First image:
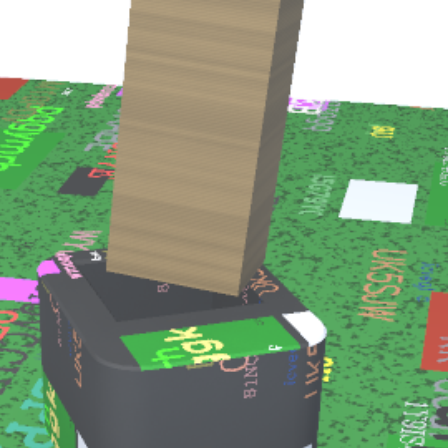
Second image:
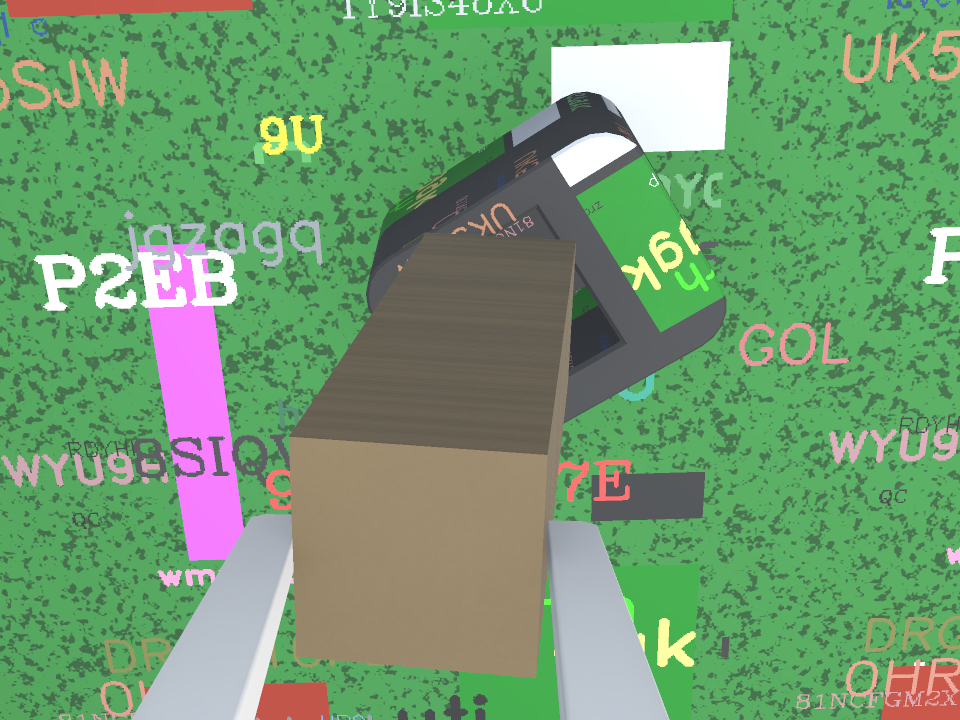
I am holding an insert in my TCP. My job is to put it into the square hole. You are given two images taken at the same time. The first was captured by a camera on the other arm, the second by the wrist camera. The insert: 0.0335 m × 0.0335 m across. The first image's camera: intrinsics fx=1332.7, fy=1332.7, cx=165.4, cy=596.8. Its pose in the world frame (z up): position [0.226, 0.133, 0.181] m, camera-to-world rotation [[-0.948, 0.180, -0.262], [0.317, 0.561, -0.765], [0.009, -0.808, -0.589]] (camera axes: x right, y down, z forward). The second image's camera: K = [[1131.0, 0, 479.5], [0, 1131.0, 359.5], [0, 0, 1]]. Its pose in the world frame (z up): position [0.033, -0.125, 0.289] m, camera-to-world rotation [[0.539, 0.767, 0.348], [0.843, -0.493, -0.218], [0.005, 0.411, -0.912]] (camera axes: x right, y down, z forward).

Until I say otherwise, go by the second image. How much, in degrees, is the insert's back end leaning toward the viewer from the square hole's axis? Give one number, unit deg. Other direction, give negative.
4.9
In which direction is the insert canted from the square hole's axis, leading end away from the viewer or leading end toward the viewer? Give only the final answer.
away
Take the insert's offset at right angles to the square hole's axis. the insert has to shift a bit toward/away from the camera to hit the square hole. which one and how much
away, 4.3 mm
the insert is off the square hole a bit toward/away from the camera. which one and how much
toward, 4.3 mm
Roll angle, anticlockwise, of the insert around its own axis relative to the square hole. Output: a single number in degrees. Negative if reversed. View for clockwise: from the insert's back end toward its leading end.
-33.9
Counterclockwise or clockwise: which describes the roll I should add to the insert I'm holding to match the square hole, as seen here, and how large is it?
Counterclockwise, 33.9°.
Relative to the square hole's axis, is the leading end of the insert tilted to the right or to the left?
right
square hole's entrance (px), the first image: [169, 280]
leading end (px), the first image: [187, 265]
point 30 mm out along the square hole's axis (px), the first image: [170, 162]
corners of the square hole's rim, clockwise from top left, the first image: [77, 261], [213, 245], [266, 300], [119, 319]
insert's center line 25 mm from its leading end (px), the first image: [200, 165]
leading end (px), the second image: [498, 308]
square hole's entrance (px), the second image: [508, 319]
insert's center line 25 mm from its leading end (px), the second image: [486, 343]
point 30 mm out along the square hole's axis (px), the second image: [512, 374]
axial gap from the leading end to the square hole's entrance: 3.4 mm
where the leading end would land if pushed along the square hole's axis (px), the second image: [498, 302]
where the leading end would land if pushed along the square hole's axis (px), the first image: [187, 278]
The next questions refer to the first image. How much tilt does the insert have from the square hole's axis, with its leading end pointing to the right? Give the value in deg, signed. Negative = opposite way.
-5.9
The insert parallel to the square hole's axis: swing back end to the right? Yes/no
no
